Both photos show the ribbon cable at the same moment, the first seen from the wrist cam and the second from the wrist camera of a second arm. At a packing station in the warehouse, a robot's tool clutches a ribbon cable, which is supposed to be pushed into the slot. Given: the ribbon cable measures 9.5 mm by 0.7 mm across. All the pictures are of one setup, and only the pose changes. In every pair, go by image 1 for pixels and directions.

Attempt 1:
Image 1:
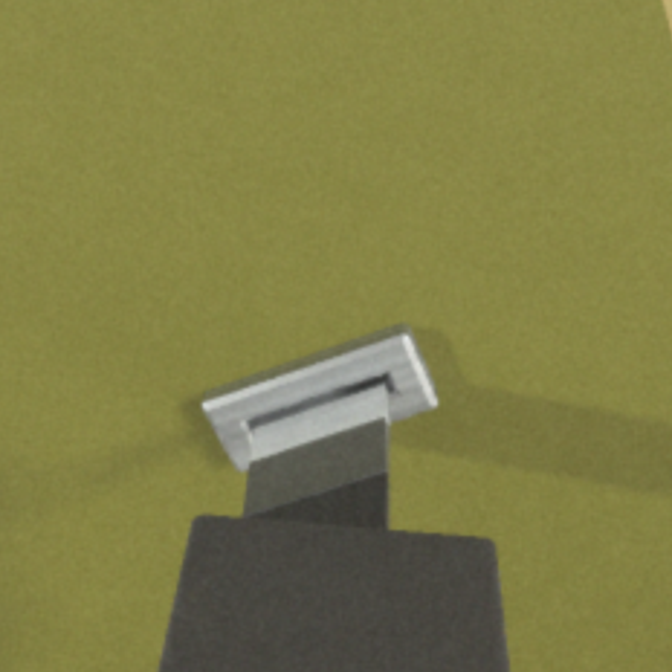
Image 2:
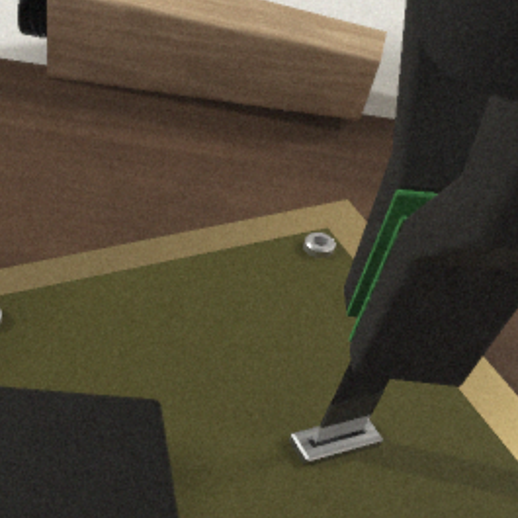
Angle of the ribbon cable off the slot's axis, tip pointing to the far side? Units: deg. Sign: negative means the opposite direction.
0
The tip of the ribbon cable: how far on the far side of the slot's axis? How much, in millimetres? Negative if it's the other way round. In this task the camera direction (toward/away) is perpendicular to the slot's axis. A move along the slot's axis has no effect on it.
0.0
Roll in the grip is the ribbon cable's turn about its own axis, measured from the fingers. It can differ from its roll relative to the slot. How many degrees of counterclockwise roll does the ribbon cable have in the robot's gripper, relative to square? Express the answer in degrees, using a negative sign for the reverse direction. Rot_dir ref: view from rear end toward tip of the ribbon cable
27
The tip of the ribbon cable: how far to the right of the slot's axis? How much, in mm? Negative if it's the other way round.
0.1
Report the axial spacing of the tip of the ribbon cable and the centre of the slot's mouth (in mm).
0.3

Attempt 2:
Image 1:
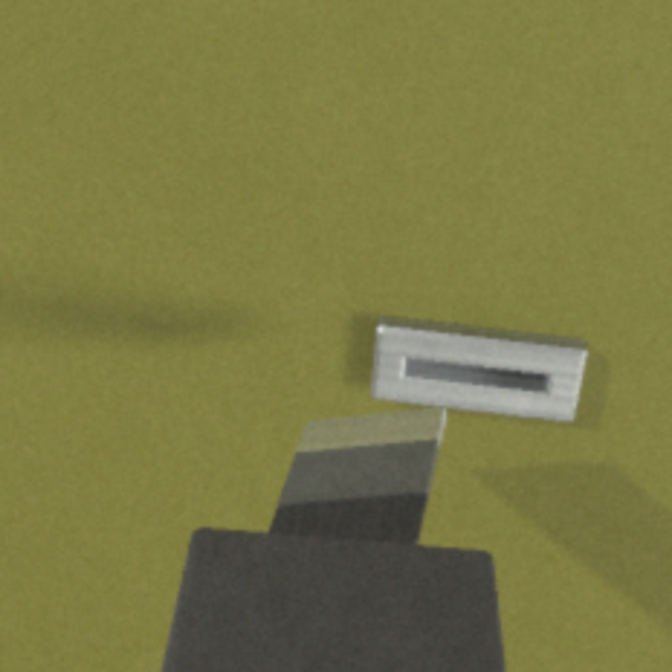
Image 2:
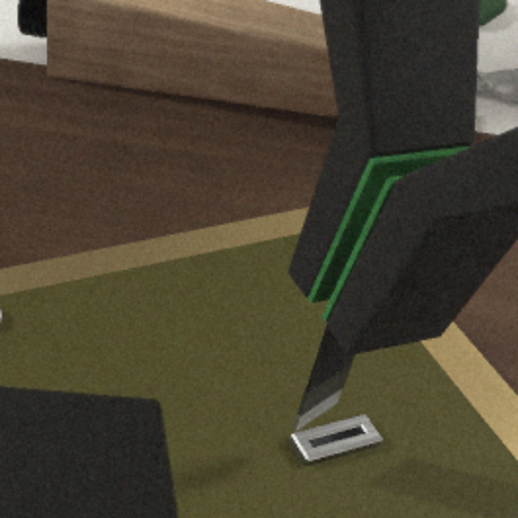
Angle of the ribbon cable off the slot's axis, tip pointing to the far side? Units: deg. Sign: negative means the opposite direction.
0
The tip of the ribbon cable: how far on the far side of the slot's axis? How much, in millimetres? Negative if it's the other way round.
-0.5
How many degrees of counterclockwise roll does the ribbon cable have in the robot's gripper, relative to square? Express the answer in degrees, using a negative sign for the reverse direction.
17
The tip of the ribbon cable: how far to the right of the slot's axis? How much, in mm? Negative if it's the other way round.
-6.6
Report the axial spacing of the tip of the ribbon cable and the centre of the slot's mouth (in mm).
7.5

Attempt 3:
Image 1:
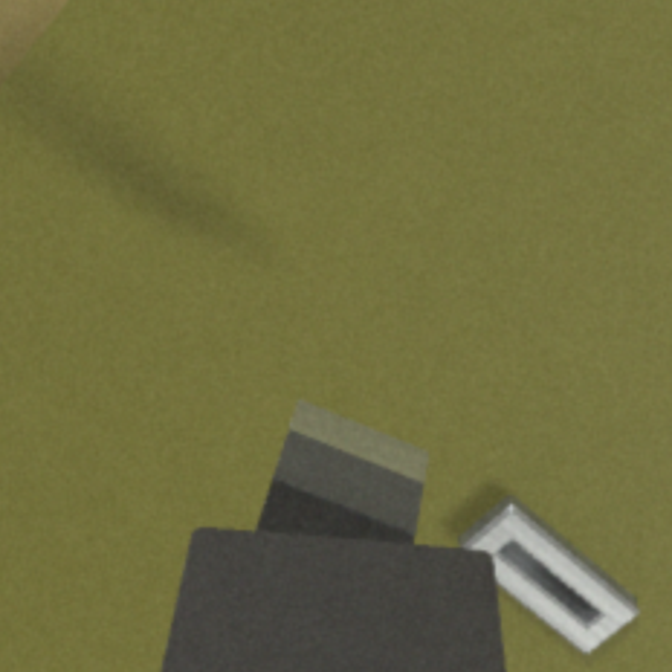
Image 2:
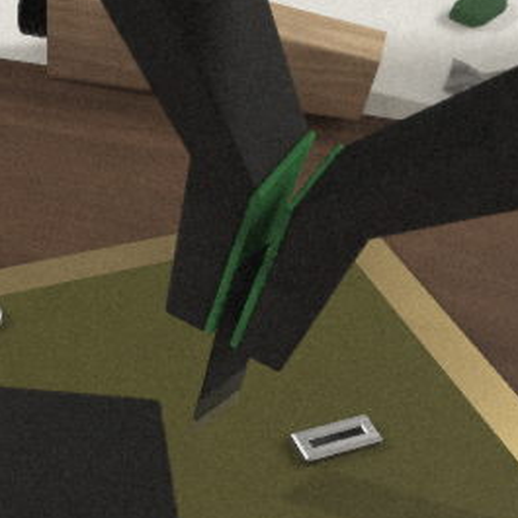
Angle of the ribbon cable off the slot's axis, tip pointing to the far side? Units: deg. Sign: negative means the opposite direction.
-1
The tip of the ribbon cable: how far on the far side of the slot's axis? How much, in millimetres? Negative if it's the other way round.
-20.1
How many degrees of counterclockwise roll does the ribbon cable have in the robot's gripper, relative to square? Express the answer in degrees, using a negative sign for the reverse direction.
-16
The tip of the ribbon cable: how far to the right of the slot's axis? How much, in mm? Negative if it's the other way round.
-13.0
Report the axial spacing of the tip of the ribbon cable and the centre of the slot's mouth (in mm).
9.1
